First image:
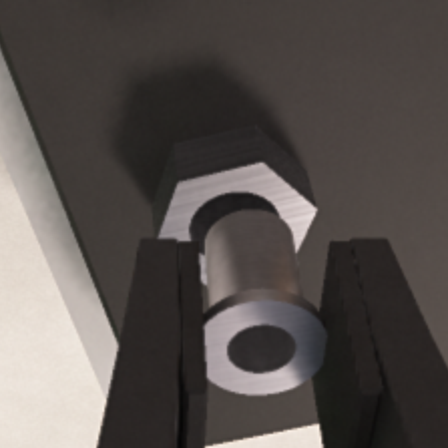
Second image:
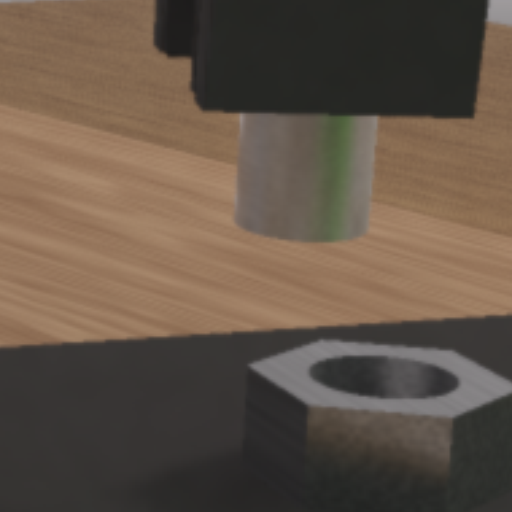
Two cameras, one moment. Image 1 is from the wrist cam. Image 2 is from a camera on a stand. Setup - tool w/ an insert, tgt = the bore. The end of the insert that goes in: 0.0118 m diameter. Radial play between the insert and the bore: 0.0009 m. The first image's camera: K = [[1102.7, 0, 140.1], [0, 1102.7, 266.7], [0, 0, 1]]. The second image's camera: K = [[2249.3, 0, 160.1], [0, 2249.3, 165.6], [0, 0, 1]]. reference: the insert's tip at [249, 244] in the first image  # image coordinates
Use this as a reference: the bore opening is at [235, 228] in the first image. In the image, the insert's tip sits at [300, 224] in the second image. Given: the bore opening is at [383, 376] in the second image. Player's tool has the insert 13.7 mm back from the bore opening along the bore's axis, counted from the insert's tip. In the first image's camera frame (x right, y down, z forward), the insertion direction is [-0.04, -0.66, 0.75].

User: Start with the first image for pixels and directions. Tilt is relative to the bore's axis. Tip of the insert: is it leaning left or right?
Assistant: Right.
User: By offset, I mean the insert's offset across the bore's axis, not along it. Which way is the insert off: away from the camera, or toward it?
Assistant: toward
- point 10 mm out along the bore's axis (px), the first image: [242, 273]
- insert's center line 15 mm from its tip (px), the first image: [258, 323]
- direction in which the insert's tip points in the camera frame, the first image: [0.00, -0.66, 0.75]
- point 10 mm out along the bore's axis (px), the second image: [391, 267]
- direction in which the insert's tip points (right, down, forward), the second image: [-0.06, 0.97, 0.23]
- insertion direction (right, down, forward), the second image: [-0.05, 0.98, 0.19]
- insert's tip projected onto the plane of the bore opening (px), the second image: [290, 376]
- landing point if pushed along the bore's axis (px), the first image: [237, 182]
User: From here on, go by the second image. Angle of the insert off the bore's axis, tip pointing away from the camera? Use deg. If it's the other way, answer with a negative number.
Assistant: 2
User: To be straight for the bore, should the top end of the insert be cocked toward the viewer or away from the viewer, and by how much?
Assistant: Away from the viewer, 2°
